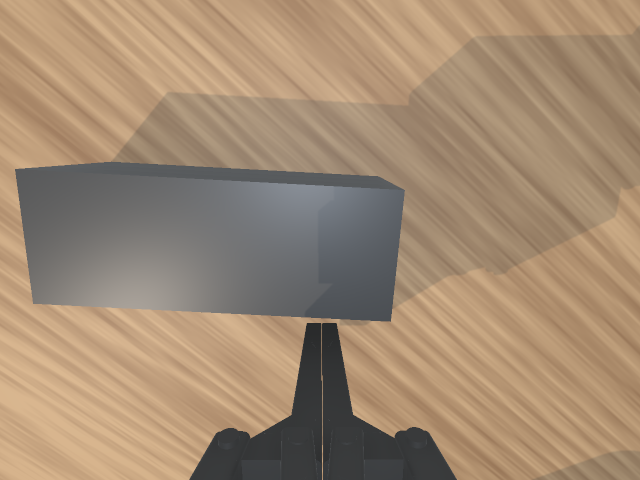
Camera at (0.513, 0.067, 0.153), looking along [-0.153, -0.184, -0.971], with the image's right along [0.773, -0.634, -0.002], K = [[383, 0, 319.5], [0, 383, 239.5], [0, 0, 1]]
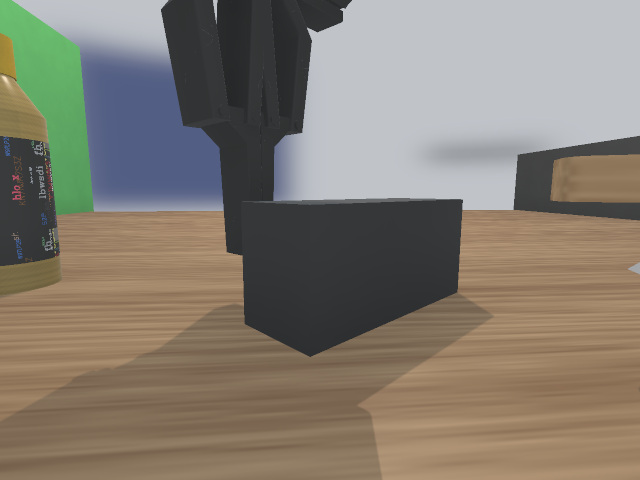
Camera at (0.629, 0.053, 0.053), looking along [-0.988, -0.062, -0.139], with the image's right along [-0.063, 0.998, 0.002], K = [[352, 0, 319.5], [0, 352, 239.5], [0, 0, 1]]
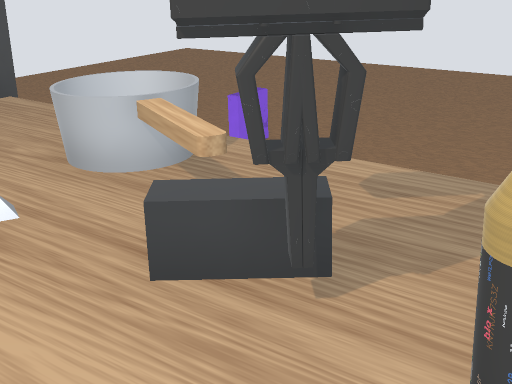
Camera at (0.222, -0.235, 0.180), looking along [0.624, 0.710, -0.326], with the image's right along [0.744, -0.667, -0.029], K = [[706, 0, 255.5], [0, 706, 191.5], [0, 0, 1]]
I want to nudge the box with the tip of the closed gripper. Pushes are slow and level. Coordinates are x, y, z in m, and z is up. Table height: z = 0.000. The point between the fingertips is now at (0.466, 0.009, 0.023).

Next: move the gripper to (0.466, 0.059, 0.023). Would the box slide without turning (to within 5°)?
Yes

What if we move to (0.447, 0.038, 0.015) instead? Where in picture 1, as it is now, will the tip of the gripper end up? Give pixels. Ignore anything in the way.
(236, 316)

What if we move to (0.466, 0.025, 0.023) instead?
(294, 320)

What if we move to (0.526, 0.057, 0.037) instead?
(374, 143)

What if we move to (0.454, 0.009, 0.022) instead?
(298, 365)

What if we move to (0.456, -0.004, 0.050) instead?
(322, 440)
